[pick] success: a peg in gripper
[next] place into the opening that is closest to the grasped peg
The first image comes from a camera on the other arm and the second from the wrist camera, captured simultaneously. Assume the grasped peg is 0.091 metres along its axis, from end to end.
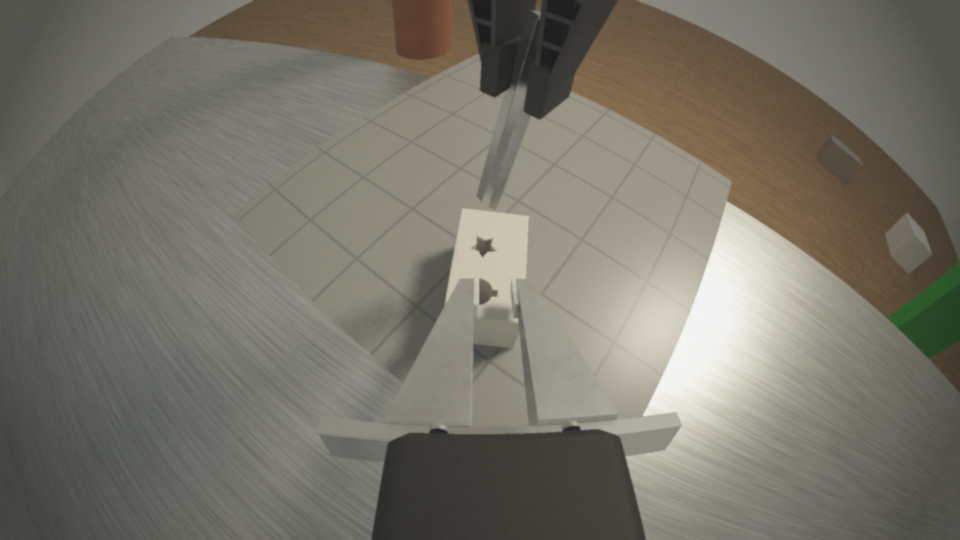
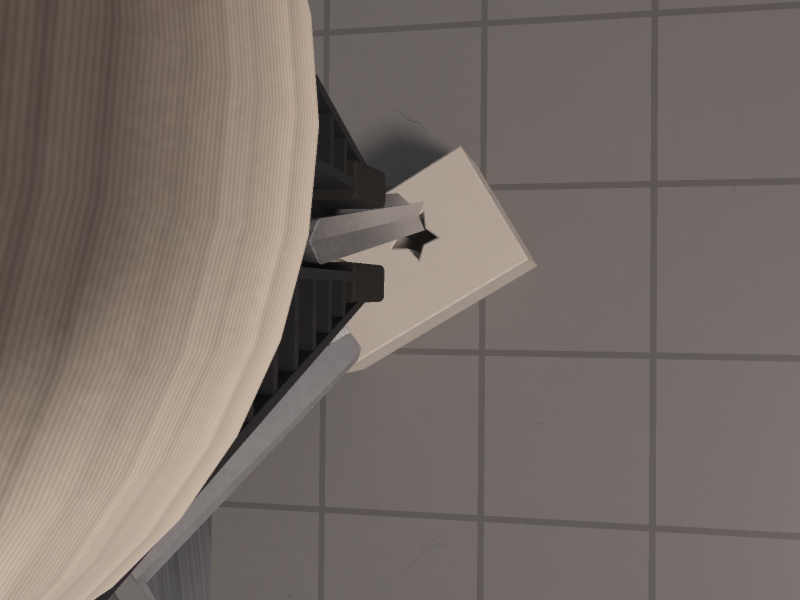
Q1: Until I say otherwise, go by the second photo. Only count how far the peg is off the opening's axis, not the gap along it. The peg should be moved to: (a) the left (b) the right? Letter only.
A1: a
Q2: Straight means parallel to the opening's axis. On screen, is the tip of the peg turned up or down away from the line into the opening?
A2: up
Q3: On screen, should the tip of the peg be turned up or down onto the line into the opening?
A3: down
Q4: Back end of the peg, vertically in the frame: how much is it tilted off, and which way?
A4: 8°, down
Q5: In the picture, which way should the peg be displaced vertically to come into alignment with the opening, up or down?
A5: Down
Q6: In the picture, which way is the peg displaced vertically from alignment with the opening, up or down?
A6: Up
